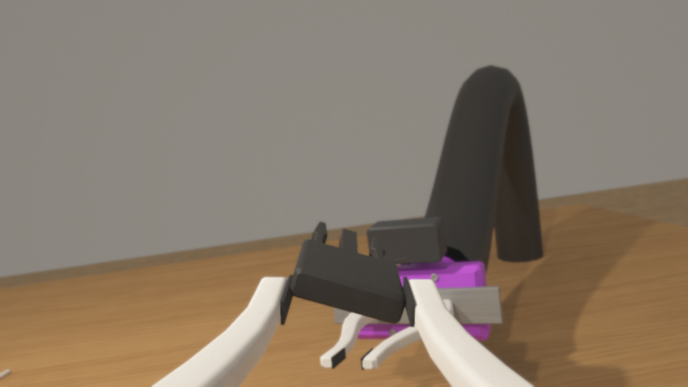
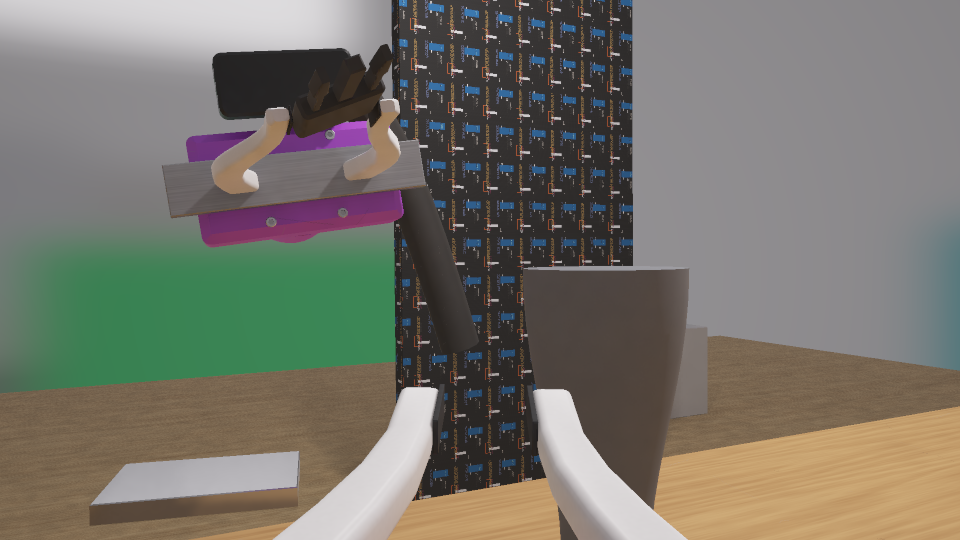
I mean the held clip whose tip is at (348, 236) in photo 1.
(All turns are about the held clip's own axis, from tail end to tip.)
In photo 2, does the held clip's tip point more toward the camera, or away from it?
toward
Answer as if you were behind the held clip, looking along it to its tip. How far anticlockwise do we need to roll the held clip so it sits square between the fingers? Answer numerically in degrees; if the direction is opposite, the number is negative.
16
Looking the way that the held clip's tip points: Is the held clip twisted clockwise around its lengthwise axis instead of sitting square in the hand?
yes
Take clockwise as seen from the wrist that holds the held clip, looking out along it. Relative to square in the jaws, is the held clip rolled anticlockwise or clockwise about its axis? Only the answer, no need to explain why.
clockwise
